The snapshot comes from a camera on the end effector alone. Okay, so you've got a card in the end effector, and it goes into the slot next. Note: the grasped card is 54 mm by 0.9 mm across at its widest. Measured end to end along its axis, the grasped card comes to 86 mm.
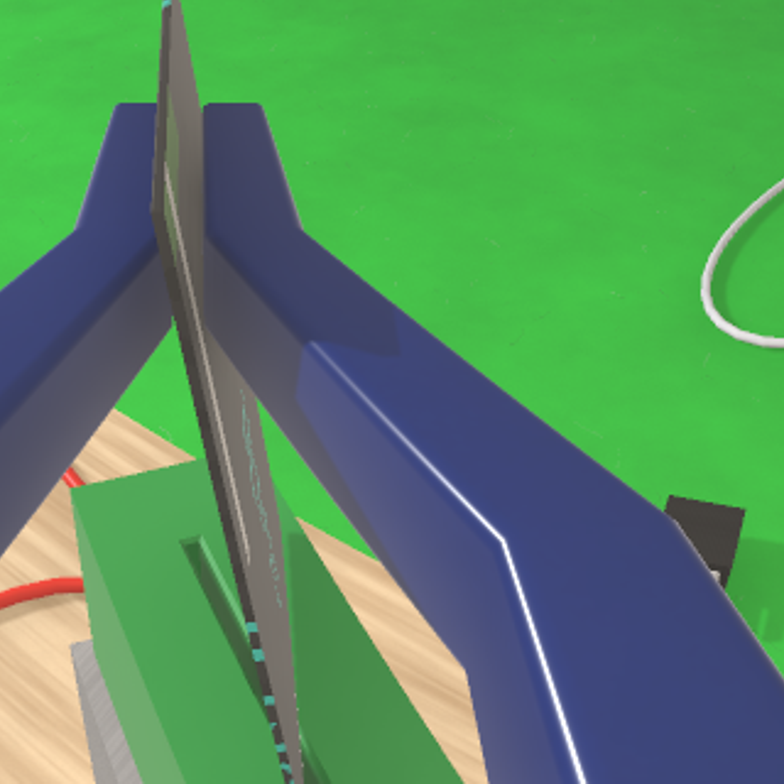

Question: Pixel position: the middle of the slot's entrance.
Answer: (260, 677)
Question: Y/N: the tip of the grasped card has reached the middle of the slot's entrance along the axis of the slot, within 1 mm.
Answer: yes
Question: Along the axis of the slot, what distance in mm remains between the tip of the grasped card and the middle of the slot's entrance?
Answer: 1 mm
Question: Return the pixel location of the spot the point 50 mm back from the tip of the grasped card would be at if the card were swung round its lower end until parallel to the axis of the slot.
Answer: (289, 364)
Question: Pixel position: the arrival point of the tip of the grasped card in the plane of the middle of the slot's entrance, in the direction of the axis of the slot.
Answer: (290, 671)
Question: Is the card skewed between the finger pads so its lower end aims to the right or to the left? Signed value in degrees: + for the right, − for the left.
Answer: 10
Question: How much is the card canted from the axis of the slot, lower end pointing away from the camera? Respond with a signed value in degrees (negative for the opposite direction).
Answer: 1
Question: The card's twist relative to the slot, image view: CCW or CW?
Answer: CW
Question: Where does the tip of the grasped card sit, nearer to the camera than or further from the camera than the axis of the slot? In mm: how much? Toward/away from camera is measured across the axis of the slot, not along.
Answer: further, 1 mm
